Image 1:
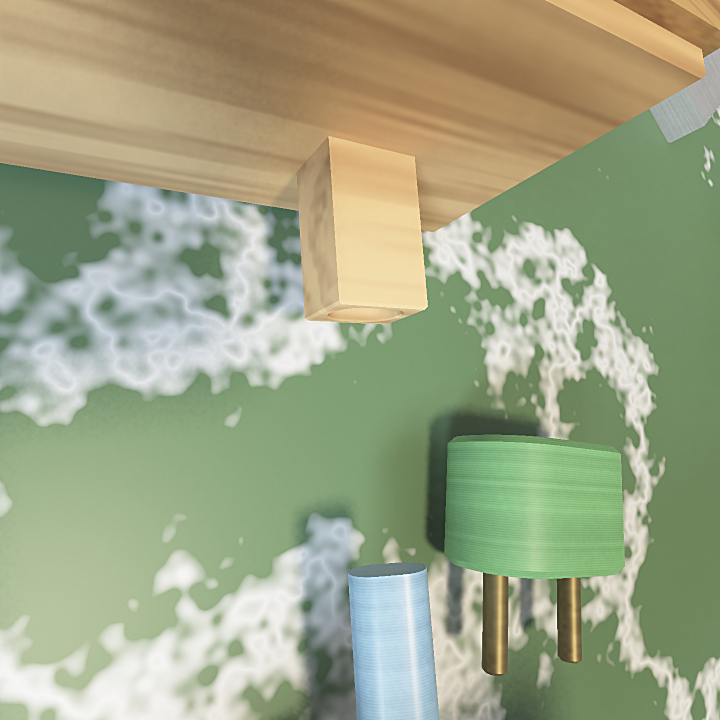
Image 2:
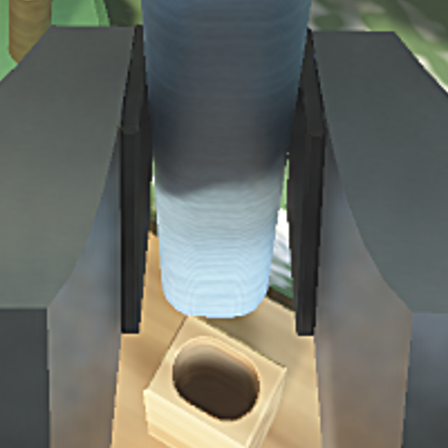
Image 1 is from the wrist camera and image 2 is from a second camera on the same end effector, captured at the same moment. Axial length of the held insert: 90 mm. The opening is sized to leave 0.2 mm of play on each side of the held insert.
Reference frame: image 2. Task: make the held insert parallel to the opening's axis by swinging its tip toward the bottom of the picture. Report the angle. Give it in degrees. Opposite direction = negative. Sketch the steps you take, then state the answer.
Tip at (215, 277)
50 mm back along its center line: (224, 51)
If it were straight, that would be at (223, 37)
The difference has a component of 13.8 px toward the bottom of the picture
At about 12.94 px/mm, that's 13.8 / 12.94 = 1.1 mm
Its tail end leans asin(1.1 / 50) = 1° that way, so its tip points toward the top of the picture
=> 1
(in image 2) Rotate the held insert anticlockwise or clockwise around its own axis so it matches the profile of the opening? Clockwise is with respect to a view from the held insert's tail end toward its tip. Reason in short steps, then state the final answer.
Across its tip, its midline runs from (162, 277) to (267, 278)
Matched to the opening, that would run from (169, 252) to (261, 304)
So it's rolled about 28° anticlockwise
=> clockwise
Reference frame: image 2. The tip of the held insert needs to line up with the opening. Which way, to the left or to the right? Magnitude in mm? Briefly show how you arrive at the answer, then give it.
Tip at (215, 277), opening at (215, 378)
Gap along the axis ≈ 35.7 mm
Pushed straight in, it lands at (211, 373)
Its miss has a component of 4.1 px to the left
Scale that way ≈ 8.03 px/mm
Offset = 4.1 / 8.03 = 0.5 mm
=> right, 0.5 mm
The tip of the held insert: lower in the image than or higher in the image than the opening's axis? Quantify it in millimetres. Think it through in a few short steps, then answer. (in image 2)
Tip at (215, 277), opening at (215, 378)
Gap along the axis ≈ 35.7 mm
Pushed straight in, it lands at (211, 373)
Its miss has a component of 5.0 px toward the top of the picture
Scale that way ≈ 8.51 px/mm
Offset = 5.0 / 8.51 = 0.6 mm
=> higher, 0.6 mm
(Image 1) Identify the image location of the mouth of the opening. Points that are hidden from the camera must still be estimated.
(365, 315)
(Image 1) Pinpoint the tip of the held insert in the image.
(387, 569)
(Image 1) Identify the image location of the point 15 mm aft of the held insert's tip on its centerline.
(396, 686)
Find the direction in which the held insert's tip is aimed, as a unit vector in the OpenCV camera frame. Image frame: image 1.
[-0.07, -0.99, 0.16]
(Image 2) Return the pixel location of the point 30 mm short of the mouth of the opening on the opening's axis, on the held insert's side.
(219, 301)
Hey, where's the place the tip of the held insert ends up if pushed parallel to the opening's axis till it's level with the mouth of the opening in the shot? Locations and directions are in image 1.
(369, 315)
